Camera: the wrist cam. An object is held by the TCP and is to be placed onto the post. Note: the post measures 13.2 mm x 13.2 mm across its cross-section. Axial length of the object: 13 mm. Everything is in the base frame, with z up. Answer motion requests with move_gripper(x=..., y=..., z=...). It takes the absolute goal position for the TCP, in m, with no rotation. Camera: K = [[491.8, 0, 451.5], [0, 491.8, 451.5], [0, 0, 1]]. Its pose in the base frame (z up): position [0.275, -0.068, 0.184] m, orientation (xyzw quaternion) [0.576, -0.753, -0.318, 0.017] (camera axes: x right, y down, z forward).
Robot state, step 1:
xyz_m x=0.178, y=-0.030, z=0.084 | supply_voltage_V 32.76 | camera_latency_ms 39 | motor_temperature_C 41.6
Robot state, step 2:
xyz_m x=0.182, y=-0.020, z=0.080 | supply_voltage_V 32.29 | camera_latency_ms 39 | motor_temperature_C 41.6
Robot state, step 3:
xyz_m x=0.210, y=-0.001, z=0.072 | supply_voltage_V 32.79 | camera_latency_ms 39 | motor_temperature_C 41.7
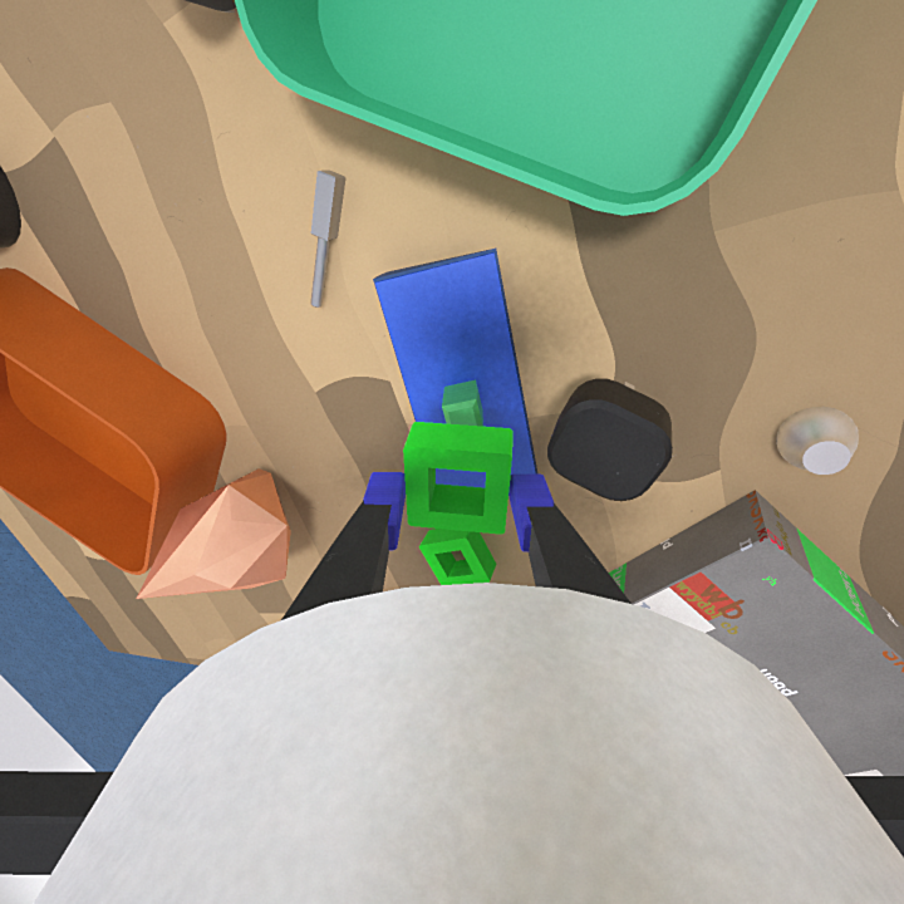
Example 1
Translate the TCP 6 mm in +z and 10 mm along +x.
move_gripper(x=0.220, y=-0.001, z=0.078)

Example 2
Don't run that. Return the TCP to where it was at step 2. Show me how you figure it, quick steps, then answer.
Now at x=0.210, y=-0.001, z=0.072
Move by x=-0.028, y=-0.019, z=0.008
x: 0.210 - 0.028 = 0.182
y: -0.001 - 0.019 = -0.020
z: 0.072 + 0.008 = 0.080
Final answer: move_gripper(x=0.182, y=-0.020, z=0.080)

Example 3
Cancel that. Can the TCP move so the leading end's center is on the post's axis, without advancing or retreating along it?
move_gripper(x=0.210, y=-0.001, z=0.072)

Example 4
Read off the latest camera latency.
39 ms
